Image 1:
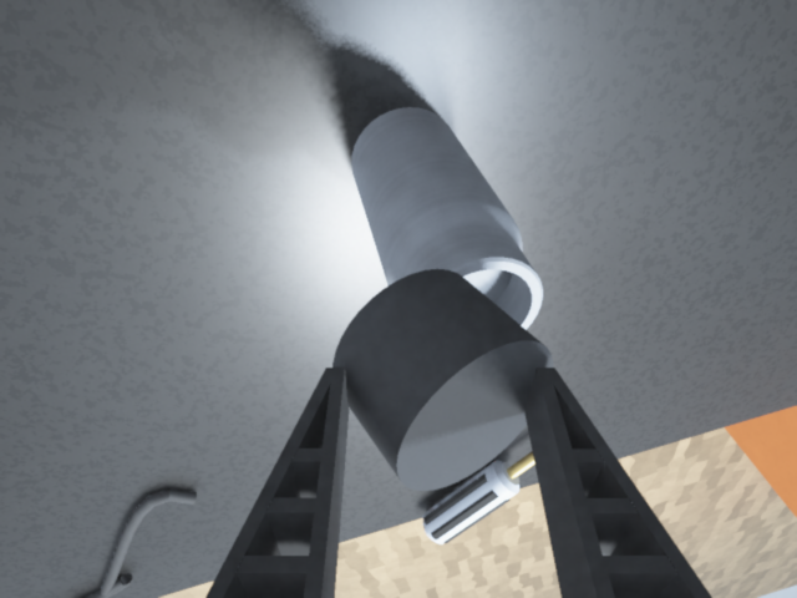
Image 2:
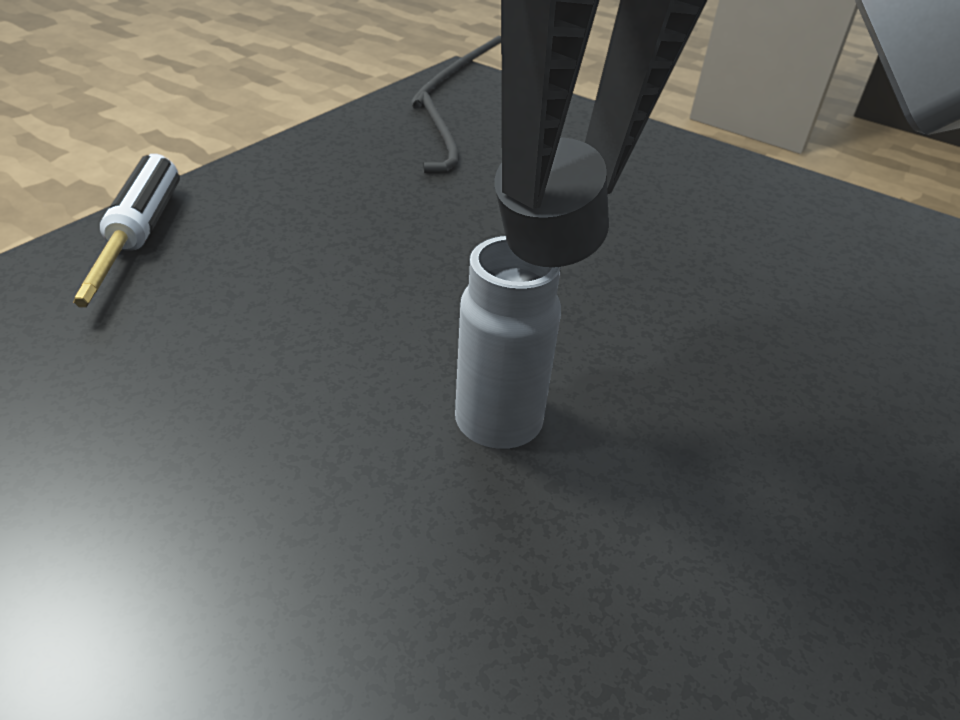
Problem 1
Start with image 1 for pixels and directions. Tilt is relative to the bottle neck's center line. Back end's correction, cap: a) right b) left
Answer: b

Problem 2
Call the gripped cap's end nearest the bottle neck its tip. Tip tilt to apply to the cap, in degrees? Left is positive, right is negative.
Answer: -19°

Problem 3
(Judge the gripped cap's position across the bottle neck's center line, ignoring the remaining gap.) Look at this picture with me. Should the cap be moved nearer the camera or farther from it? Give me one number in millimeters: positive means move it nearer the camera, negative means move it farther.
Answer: -7.0 mm

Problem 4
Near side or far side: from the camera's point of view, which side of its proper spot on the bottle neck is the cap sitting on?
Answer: Near side

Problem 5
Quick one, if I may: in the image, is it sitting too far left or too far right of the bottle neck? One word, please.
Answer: left

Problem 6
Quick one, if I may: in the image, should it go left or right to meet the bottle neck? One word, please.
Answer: right
